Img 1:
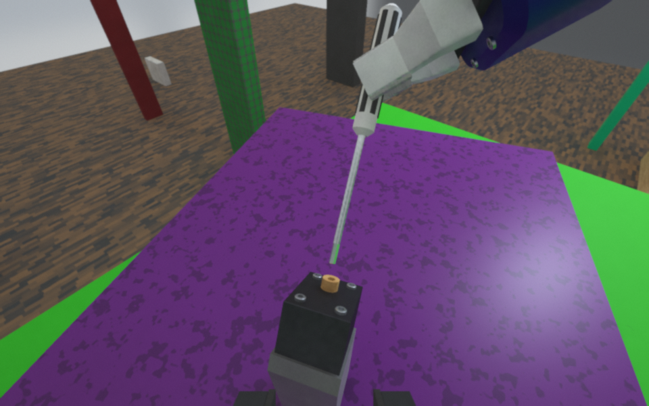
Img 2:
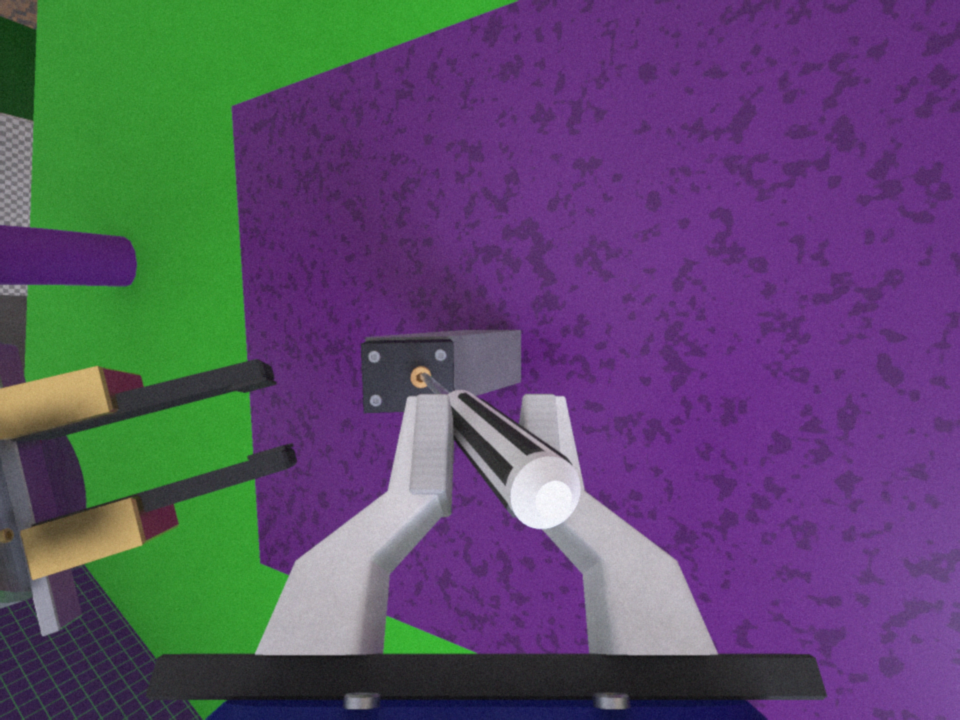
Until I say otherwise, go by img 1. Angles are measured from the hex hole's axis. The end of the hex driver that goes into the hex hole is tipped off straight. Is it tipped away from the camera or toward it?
toward

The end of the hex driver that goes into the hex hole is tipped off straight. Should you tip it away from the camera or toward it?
away

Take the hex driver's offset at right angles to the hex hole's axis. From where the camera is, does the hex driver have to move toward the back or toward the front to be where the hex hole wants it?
front

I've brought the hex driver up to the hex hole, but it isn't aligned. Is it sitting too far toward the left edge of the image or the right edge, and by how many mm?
The left edge, 1.2 mm

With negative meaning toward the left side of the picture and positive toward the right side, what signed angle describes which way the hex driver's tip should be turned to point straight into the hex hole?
+2°

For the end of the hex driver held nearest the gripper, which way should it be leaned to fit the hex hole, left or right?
left
